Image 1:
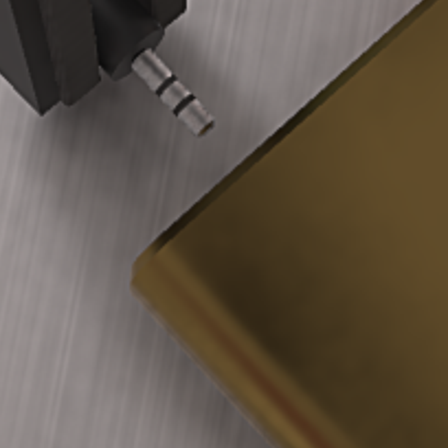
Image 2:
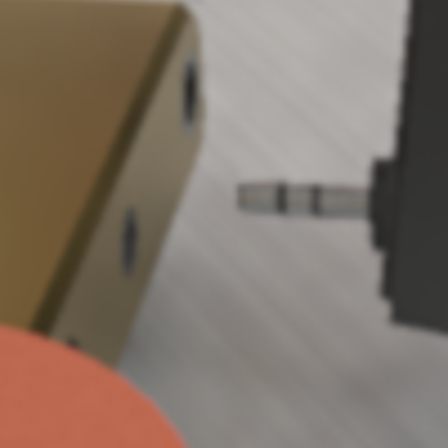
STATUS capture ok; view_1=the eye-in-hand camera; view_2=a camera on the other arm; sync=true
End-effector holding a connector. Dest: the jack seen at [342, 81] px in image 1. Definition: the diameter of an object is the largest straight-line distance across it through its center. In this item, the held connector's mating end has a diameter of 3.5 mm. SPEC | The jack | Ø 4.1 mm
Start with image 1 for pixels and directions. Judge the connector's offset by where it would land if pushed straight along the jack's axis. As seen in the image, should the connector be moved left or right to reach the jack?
Right
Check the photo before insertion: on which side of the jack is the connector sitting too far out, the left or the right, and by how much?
The left, 17.0 mm
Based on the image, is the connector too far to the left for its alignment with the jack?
Yes
